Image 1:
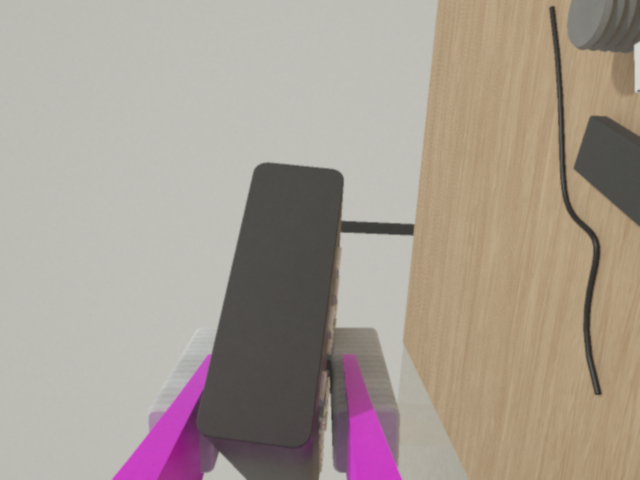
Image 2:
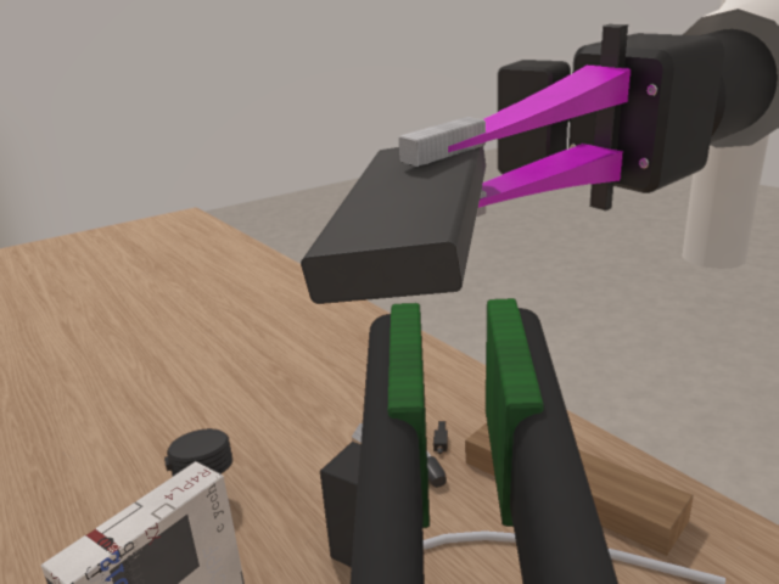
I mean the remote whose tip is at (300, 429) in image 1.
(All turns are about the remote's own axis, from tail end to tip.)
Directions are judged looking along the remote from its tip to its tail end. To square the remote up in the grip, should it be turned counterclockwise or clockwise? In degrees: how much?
clockwise, 7 degrees
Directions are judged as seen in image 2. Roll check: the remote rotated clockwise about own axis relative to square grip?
no
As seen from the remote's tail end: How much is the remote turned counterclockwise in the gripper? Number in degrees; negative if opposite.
-7
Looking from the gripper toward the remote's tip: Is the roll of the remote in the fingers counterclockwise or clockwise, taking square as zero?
clockwise
